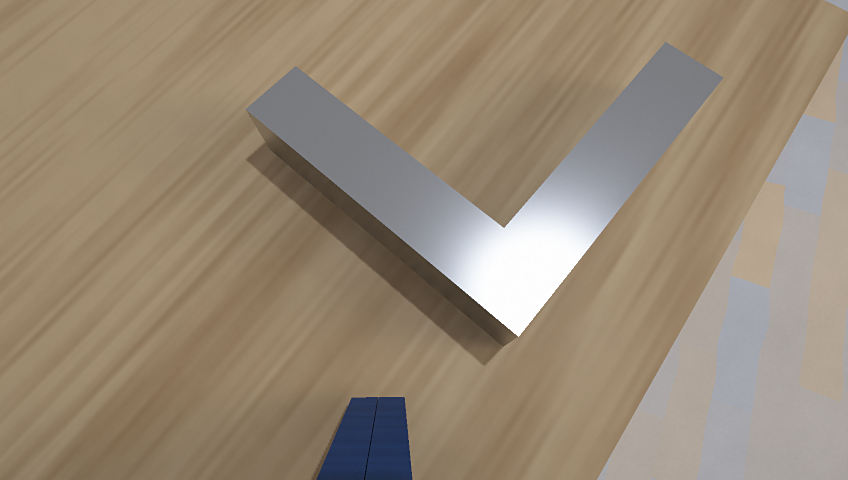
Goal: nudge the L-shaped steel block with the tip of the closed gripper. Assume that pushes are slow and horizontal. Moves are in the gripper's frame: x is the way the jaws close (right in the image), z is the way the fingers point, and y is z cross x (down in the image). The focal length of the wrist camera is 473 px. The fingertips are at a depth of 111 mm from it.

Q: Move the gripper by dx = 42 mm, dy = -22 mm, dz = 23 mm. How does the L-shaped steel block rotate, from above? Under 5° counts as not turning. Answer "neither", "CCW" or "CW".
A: CCW

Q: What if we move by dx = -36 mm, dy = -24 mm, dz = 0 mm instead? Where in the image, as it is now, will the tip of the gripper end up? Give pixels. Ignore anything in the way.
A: (201, 323)

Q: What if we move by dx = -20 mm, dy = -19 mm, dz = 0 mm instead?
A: (283, 344)

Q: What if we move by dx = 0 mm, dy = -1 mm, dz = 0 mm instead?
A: (378, 400)
